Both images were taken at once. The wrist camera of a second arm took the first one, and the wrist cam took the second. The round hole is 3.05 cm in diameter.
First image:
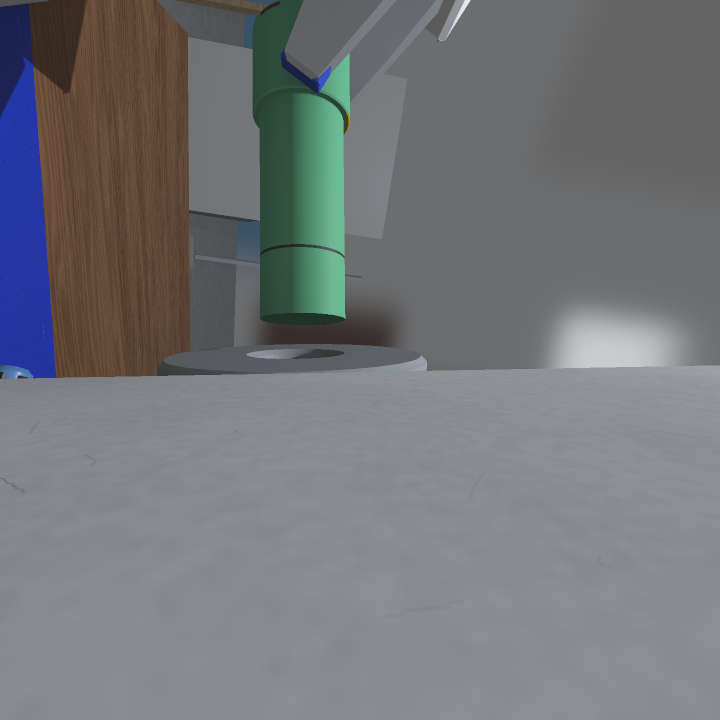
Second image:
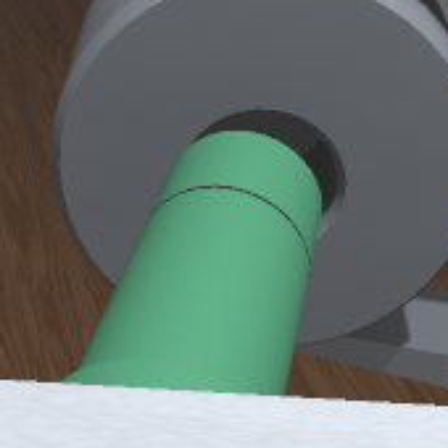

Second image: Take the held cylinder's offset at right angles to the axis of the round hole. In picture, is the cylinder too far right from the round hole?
No
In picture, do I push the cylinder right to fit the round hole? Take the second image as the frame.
Yes
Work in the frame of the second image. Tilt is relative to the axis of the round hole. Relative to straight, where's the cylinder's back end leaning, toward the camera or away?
It's leaning toward the camera.
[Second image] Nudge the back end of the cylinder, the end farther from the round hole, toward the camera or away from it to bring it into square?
Away from it
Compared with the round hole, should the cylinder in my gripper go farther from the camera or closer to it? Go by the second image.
It should go farther from the camera.
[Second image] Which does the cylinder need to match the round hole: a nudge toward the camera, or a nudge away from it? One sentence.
It needs a nudge away from the camera.
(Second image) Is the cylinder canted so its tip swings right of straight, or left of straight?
Right
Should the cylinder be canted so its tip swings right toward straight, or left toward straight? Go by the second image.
Left
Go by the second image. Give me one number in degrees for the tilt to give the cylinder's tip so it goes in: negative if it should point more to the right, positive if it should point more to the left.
+9°
